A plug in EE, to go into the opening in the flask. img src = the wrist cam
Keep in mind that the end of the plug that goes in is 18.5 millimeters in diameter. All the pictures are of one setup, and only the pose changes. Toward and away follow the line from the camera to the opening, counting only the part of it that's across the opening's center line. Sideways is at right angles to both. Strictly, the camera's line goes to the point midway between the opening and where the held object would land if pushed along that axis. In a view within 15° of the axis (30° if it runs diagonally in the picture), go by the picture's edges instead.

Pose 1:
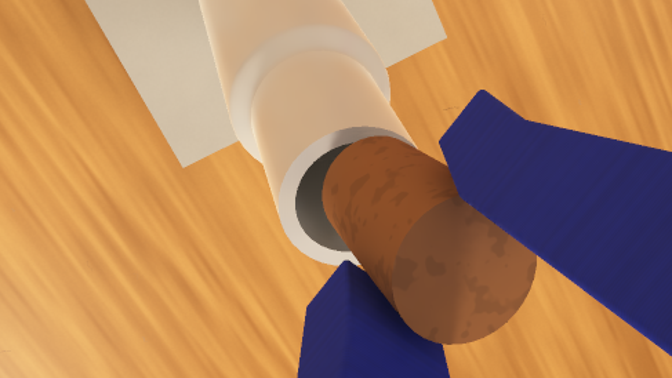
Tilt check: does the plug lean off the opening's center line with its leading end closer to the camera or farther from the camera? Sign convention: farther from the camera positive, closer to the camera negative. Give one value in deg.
5.9
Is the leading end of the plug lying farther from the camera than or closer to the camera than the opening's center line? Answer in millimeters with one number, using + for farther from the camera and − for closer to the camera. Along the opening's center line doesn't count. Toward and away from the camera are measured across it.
-1.0
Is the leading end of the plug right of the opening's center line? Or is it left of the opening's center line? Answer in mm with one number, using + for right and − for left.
3.2

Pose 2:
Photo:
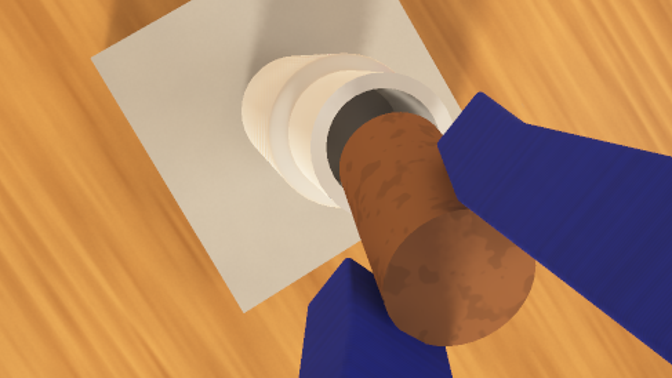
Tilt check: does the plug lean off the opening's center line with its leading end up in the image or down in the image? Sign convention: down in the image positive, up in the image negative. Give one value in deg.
-21.0
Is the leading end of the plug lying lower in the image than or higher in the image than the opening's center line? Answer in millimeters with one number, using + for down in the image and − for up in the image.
1.6
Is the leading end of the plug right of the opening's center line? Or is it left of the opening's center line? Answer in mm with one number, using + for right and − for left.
-0.9

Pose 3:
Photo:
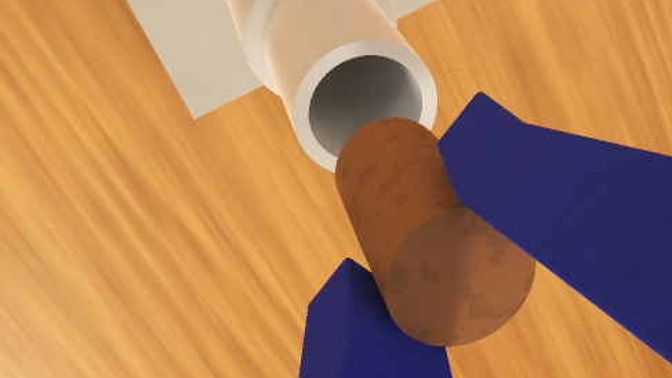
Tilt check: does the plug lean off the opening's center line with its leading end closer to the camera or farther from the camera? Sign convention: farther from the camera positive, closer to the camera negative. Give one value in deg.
1.1
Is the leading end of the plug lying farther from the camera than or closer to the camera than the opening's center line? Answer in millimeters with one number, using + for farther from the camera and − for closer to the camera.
3.5

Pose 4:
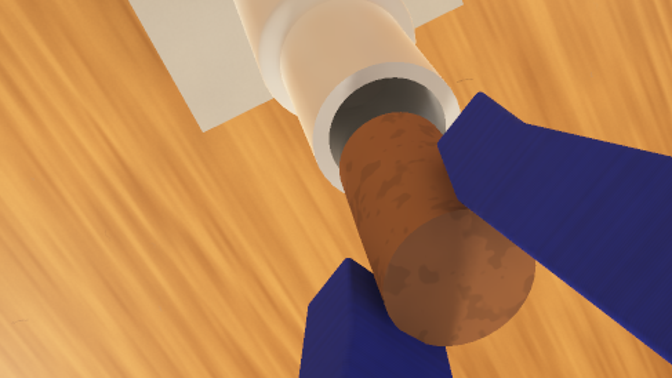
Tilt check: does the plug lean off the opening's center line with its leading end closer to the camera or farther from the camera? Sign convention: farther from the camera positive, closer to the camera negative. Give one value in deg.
0.0
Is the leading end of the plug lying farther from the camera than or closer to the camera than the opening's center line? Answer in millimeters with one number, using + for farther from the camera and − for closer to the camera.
0.8
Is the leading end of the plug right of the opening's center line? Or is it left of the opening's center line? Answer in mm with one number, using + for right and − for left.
-1.6

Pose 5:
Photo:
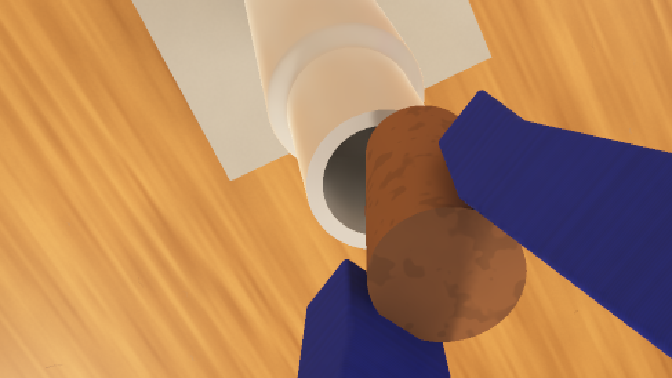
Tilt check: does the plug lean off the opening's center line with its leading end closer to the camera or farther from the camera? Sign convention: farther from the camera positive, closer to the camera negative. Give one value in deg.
-1.0
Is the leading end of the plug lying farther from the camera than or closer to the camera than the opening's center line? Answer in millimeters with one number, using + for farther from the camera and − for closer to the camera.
-3.8
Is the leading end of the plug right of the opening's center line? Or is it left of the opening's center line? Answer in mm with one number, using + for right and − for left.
7.2

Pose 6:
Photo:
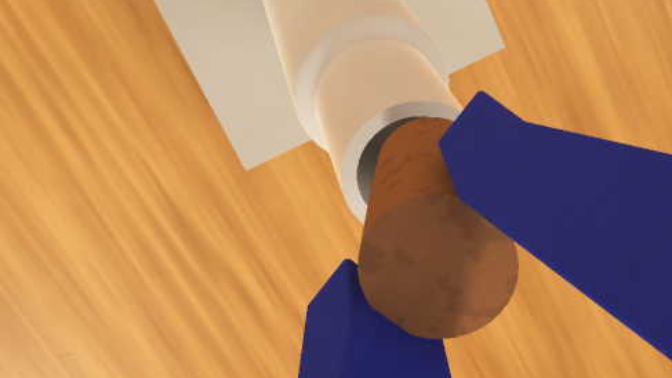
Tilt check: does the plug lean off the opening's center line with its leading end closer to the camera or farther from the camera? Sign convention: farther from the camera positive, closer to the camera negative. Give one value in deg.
8.2
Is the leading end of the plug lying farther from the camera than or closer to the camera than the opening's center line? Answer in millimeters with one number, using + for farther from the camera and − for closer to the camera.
-2.8
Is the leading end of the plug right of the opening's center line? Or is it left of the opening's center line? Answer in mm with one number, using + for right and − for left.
2.5

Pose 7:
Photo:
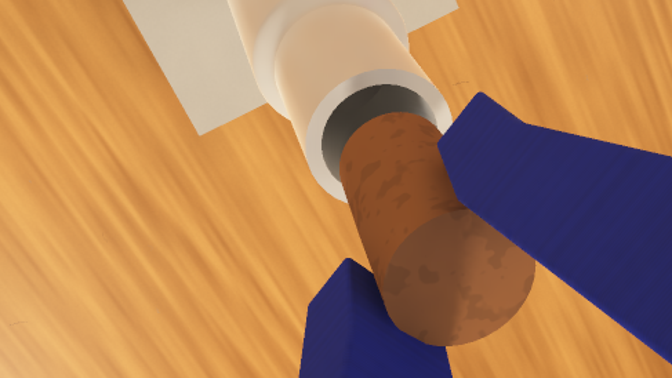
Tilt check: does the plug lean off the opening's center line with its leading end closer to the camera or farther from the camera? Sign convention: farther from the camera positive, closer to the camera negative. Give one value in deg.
0.0
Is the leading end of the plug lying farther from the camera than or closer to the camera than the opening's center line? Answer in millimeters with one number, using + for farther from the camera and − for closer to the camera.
0.0
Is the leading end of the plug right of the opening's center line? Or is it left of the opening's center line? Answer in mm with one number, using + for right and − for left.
0.0

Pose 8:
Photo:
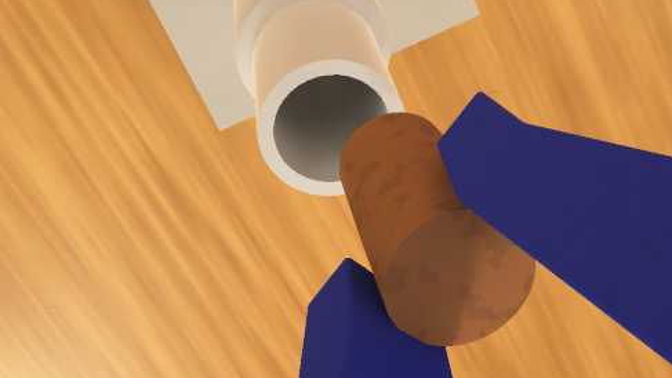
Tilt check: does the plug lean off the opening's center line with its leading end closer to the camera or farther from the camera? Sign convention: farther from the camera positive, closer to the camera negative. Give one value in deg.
-2.4
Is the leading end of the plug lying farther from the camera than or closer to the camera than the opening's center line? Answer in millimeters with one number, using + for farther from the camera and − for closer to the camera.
2.5
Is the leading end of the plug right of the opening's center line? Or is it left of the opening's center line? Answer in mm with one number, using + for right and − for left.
7.8
